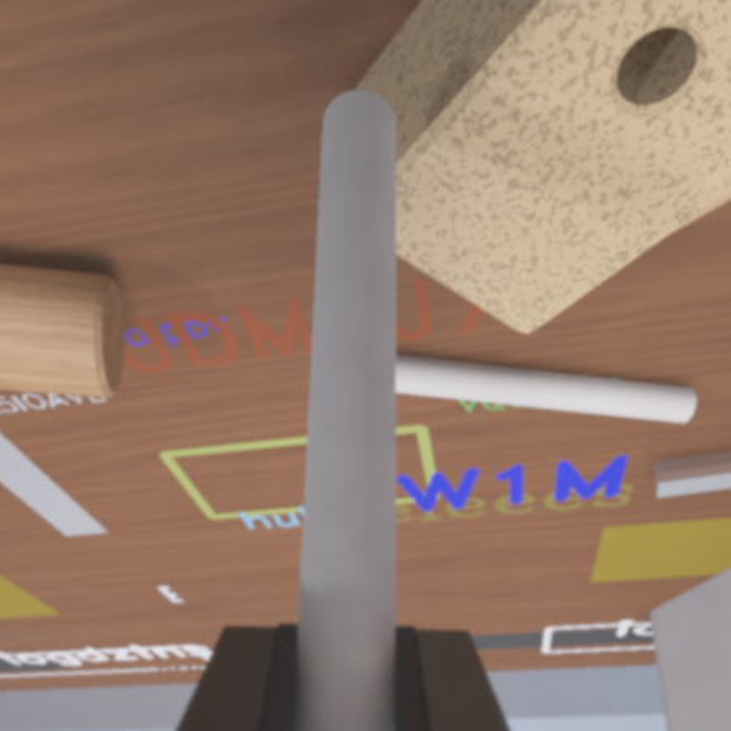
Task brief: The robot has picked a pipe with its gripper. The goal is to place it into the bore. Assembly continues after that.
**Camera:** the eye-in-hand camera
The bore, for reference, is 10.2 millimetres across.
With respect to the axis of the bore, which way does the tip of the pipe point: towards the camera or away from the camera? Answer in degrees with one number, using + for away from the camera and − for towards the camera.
-1.7

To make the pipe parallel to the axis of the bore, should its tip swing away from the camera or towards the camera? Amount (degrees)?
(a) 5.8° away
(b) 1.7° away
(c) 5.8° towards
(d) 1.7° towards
b

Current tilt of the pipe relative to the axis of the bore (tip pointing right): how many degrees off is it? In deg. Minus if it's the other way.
+0.9
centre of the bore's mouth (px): (657, 73)
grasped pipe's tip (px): (359, 125)
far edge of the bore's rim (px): (654, 108)
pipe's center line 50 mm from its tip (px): (351, 459)
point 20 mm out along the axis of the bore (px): (680, 179)
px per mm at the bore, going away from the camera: 7.4
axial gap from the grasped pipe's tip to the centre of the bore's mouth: 9.4 mm
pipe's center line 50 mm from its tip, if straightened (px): (354, 451)
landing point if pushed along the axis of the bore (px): (360, 78)
